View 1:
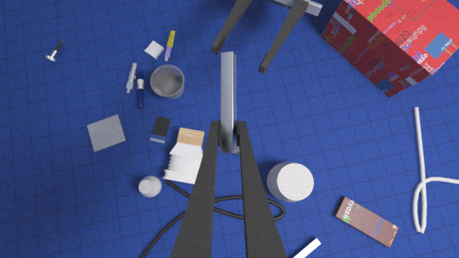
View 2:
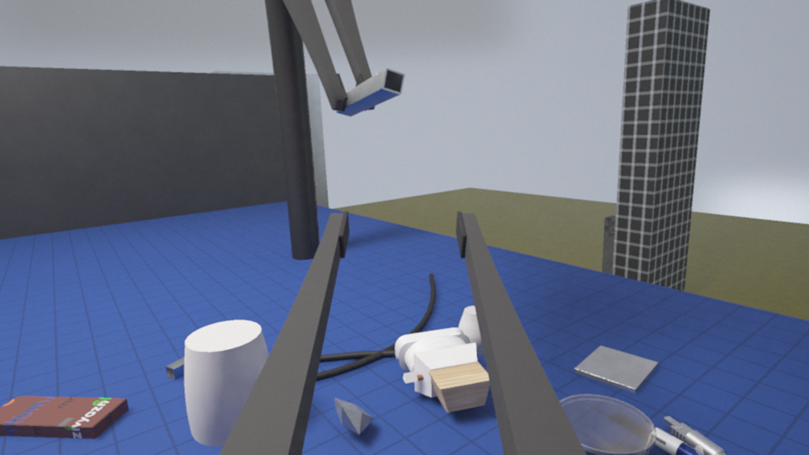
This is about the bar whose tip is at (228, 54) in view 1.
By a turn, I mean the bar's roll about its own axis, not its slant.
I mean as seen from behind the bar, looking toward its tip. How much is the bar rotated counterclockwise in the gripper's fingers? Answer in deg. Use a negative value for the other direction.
16
